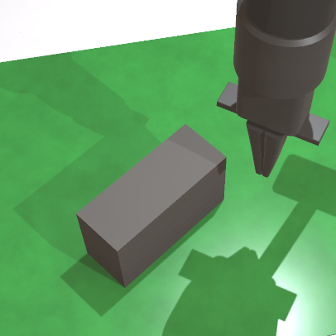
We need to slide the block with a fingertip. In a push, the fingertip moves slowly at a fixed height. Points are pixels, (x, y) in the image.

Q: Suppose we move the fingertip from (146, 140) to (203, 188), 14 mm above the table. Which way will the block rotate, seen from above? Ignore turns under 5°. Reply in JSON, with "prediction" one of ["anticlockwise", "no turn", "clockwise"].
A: {"prediction": "clockwise"}
